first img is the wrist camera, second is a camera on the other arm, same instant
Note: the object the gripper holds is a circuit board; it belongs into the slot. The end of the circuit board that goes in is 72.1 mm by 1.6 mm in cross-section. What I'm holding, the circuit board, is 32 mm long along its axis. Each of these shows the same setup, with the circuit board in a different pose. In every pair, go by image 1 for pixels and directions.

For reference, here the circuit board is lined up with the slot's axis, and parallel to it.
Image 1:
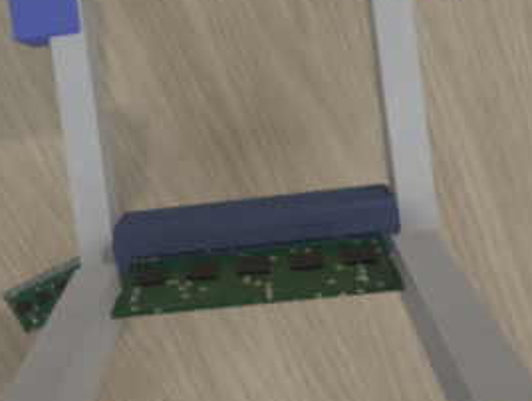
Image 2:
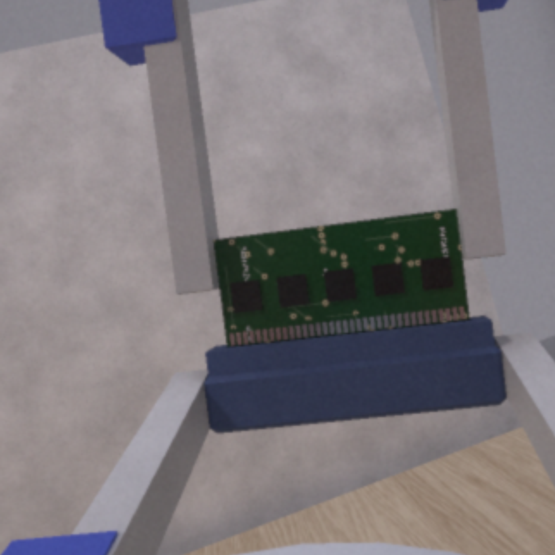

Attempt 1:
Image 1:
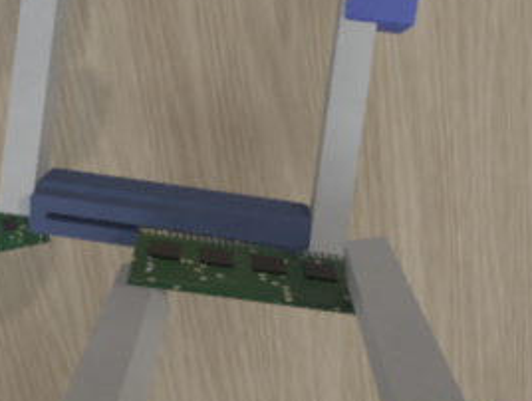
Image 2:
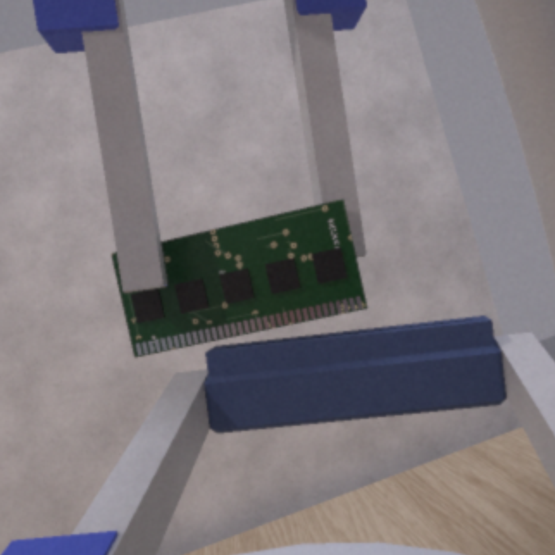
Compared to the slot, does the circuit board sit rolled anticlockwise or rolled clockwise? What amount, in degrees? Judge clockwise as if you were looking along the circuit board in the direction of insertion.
2° clockwise
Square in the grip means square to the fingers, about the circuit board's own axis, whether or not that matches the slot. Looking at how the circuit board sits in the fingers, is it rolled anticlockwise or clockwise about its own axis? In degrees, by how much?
17° clockwise

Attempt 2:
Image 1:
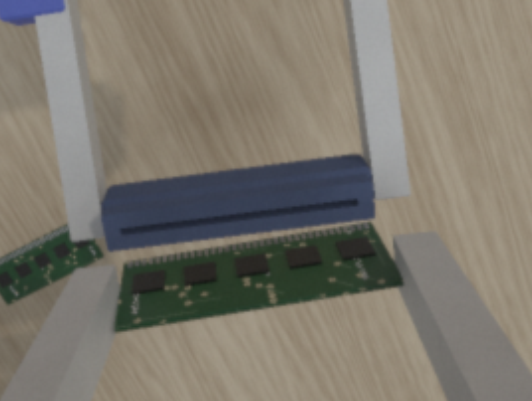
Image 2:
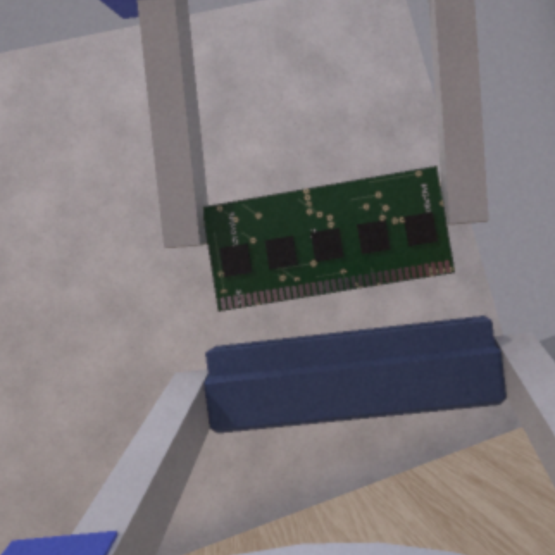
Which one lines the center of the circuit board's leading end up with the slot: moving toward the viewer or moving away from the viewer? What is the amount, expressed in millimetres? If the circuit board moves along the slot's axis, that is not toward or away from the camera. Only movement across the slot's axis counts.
3 mm toward
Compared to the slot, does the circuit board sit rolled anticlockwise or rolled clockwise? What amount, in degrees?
1° anticlockwise
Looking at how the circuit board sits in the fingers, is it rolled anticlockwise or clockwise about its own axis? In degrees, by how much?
1° anticlockwise

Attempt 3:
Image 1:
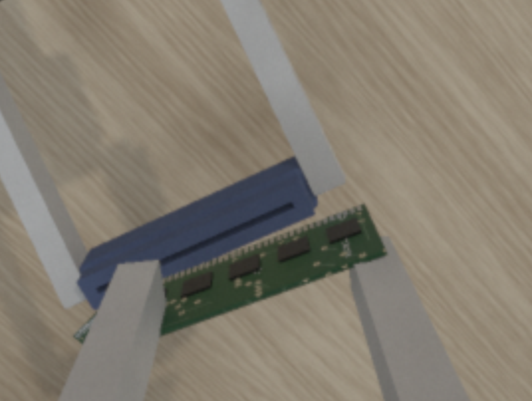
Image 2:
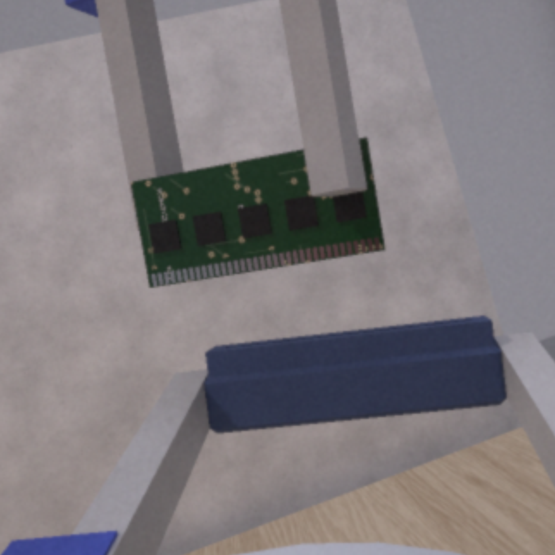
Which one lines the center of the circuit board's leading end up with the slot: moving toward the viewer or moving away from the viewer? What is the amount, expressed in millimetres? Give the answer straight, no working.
14 mm away
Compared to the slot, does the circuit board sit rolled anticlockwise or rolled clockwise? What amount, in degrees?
4° clockwise
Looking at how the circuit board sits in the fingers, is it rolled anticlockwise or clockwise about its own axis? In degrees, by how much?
15° anticlockwise

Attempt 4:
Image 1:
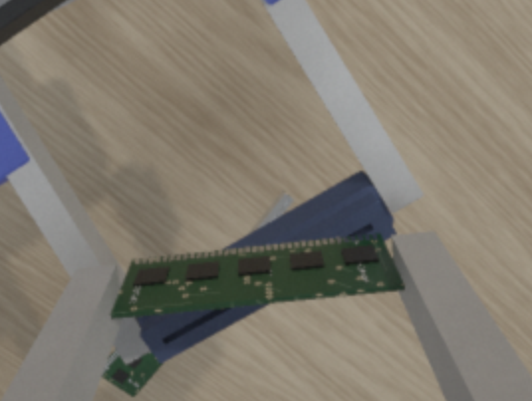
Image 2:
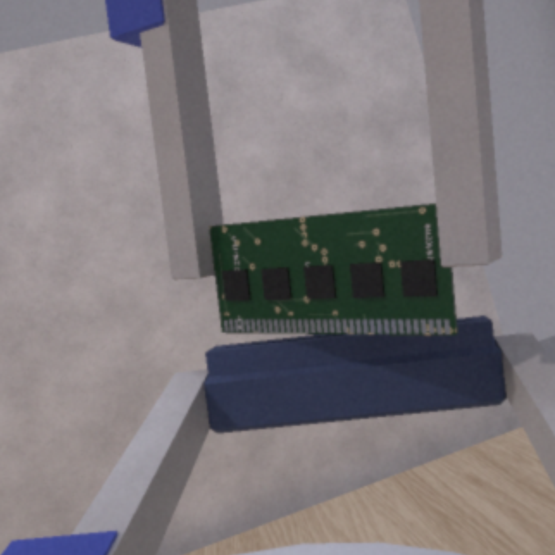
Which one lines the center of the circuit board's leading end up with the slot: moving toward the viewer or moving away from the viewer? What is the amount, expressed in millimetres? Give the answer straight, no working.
14 mm away
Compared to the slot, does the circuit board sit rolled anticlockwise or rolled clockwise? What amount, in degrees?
24° clockwise
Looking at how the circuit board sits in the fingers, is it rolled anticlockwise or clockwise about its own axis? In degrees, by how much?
0°

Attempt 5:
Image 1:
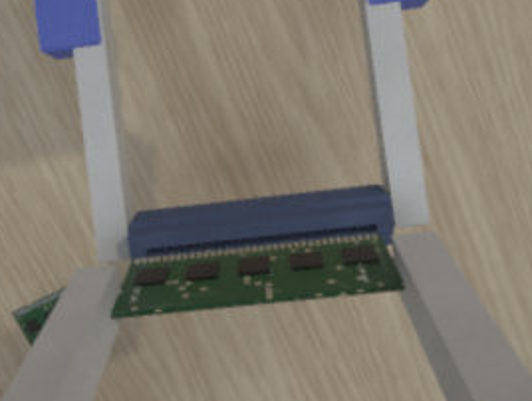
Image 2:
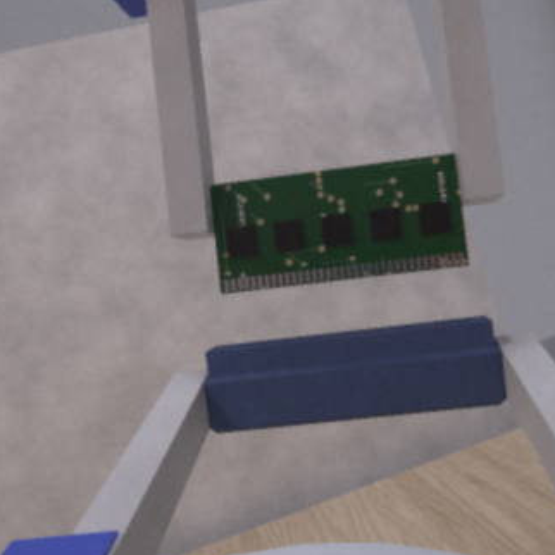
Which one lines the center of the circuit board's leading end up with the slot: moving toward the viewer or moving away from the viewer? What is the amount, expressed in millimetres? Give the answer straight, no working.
3 mm away
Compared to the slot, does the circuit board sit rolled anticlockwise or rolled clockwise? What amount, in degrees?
0°
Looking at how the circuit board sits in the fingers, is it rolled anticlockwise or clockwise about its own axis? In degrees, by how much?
0°
